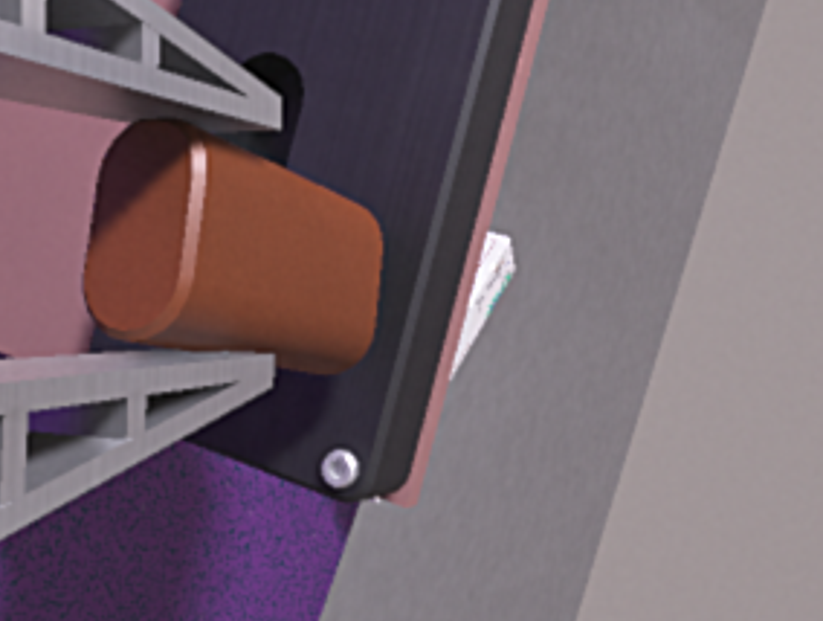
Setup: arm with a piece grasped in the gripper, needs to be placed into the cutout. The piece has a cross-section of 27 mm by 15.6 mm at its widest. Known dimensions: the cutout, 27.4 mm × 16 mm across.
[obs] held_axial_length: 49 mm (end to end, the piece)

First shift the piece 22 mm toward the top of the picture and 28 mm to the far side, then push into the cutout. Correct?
Not yet. Tilt the piece's rear end 5.6 deg toward the bottom of the picture, pivoting on its tip. Turn it 13.3 deg clockwise, as seen from its rear end. Then make that move, and slide it straight in.

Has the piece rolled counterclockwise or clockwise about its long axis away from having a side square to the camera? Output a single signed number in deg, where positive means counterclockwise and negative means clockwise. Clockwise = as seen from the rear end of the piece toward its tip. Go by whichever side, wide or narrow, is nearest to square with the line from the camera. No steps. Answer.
14.4

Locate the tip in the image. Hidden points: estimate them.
x=336, y=287

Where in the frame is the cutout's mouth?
x=255, y=129

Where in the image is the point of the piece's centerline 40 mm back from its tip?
x=183, y=238

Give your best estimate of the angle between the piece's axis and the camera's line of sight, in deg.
29.5 deg

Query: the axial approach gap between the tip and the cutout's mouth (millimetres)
9 mm

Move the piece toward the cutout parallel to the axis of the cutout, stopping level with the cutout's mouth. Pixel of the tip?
x=364, y=291
